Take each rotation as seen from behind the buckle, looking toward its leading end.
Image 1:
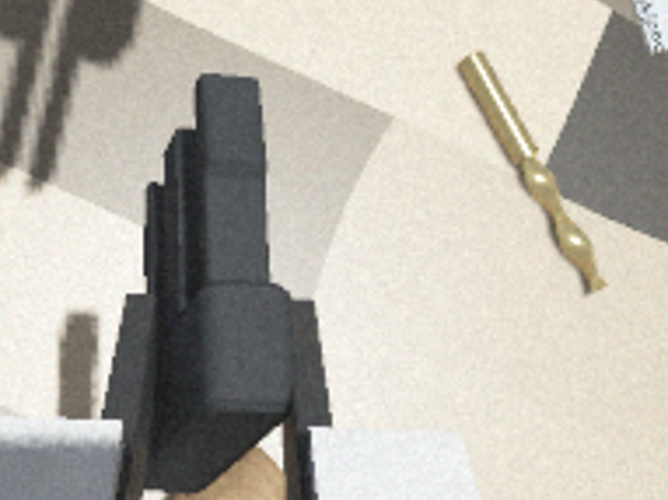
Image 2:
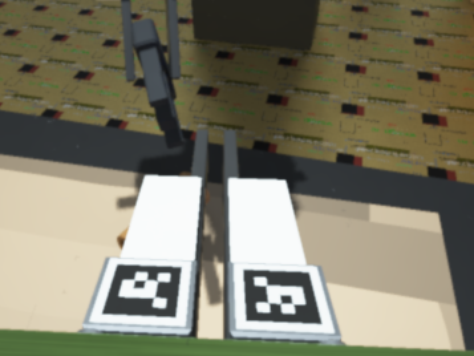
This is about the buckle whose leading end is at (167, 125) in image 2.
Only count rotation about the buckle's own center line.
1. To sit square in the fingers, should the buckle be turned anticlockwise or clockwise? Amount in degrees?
14° anticlockwise

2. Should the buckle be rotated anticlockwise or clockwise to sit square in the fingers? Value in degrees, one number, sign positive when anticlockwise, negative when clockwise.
+14
